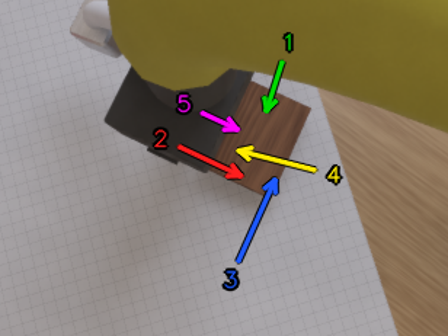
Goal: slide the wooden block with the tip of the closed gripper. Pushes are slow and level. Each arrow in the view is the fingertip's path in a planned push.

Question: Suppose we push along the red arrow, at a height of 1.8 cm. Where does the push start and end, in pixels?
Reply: From (179, 147) to (240, 175)

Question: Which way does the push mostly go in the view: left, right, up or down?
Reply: right

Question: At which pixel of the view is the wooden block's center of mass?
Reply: (257, 139)

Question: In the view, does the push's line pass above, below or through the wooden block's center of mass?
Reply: Below it

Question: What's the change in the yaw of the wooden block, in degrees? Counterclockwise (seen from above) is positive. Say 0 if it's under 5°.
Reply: 34
